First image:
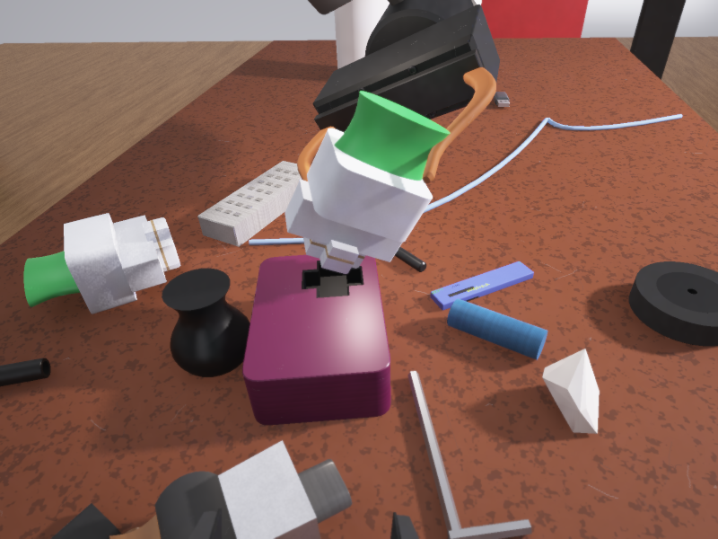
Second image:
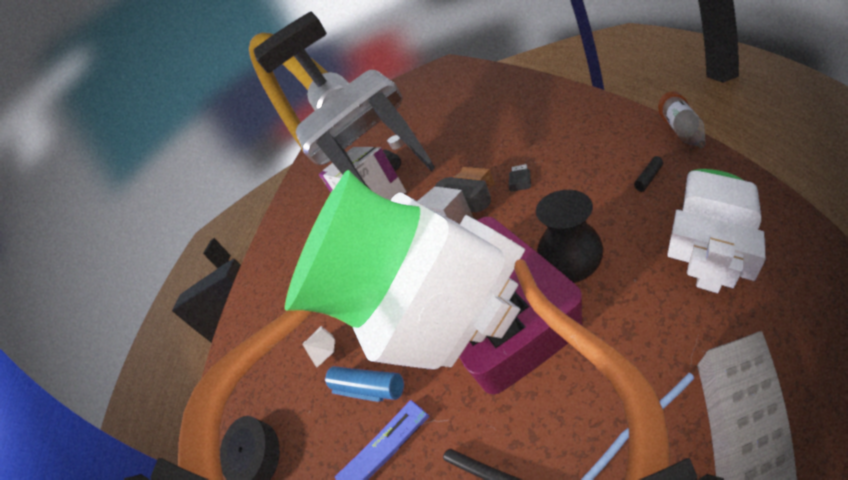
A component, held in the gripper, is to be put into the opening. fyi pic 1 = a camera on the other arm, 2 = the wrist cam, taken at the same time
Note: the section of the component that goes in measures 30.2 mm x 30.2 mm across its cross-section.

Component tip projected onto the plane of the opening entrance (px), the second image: (497, 320)
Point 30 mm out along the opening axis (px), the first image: (327, 229)
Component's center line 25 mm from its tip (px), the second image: (451, 293)
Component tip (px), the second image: (491, 305)
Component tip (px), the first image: (329, 253)
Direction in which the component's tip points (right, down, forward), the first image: [-0.44, 0.74, 0.50]
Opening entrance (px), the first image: (332, 277)

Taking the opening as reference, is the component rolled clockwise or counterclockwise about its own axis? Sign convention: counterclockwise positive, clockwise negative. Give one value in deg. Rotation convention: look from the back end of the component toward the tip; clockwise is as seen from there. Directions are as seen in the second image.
8

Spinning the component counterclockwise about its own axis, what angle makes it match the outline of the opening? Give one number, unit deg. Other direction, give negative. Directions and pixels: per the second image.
-8
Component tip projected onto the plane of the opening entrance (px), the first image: (331, 272)
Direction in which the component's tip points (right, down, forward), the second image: [0.76, 0.34, 0.55]

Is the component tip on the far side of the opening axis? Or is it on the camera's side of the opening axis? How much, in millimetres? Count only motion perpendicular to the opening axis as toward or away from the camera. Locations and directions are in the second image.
3.9 mm to the camera's side

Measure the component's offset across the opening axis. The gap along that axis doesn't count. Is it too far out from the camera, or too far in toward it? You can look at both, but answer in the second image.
Too far in toward the camera, 3.9 mm.
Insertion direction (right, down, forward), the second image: [0.41, 0.70, 0.59]
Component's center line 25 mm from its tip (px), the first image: (350, 216)
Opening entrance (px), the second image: (492, 315)

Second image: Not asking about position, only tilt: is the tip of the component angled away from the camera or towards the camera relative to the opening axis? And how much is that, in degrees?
7° away

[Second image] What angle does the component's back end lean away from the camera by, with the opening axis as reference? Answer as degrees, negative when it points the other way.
-7
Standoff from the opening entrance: 12.6 mm
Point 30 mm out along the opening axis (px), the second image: (474, 277)
